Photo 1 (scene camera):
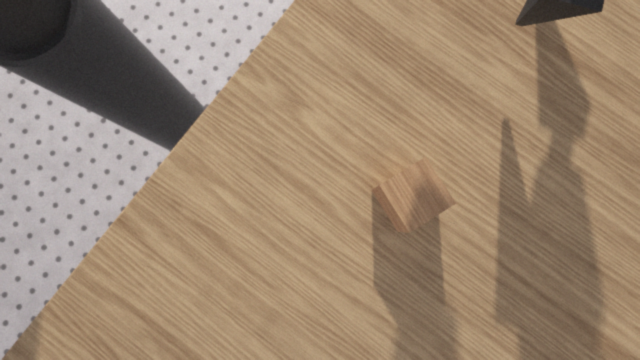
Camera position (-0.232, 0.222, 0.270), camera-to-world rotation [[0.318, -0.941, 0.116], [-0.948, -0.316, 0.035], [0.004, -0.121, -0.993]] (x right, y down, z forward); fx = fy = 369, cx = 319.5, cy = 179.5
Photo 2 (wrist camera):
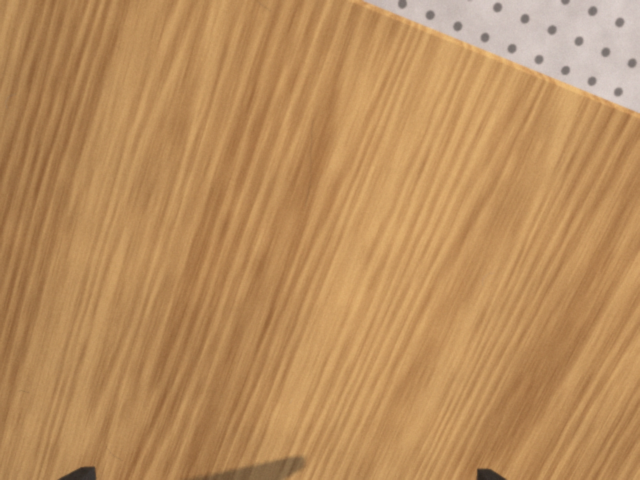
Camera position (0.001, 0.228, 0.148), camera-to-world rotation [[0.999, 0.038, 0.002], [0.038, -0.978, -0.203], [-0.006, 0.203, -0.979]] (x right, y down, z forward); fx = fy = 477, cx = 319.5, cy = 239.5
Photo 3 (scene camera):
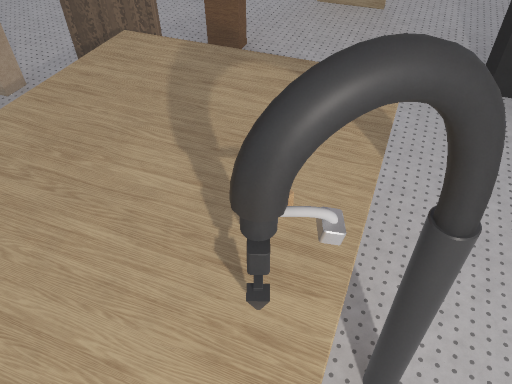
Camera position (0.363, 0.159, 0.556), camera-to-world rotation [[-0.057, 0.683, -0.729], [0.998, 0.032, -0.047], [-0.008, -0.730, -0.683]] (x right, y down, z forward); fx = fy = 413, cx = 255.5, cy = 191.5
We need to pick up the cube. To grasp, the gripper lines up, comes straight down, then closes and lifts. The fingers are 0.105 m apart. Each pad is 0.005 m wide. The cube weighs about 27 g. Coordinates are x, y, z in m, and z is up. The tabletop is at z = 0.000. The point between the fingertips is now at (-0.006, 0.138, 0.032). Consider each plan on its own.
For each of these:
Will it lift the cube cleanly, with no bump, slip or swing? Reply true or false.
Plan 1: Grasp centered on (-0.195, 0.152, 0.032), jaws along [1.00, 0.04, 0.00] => false
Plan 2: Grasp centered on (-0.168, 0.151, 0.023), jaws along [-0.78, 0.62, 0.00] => true
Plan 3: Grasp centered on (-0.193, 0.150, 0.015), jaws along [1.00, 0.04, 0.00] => false
